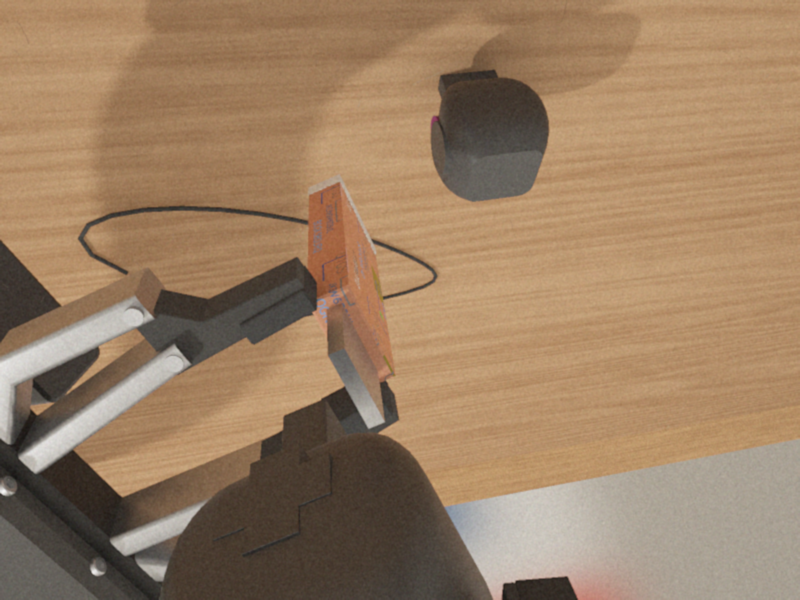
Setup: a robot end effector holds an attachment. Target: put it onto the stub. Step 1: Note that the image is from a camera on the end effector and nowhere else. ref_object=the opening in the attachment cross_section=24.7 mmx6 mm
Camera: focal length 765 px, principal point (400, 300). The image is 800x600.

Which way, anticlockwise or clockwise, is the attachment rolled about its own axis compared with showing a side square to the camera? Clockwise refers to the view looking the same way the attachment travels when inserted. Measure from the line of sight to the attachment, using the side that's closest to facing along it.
Anticlockwise
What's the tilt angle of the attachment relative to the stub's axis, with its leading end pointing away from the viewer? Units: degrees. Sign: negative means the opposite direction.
-1
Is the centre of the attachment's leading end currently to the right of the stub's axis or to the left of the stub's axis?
Left
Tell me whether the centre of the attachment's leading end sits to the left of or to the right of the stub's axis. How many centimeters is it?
0.6 cm left
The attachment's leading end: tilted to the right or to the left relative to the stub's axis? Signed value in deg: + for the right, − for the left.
0
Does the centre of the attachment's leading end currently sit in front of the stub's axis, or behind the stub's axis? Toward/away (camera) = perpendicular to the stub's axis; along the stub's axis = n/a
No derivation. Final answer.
Behind
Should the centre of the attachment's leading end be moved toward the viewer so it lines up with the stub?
Yes
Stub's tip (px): (357, 389)
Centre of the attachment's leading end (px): (333, 454)
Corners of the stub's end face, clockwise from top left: (327, 355), (344, 348), (384, 422), (368, 428)
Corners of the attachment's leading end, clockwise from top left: (281, 415), (324, 397), (381, 490), (341, 506)
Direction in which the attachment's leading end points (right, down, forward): [-0.11, -0.48, 0.87]
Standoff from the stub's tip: 1.9 cm
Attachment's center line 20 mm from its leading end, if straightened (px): (336, 523)
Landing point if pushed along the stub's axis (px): (332, 402)
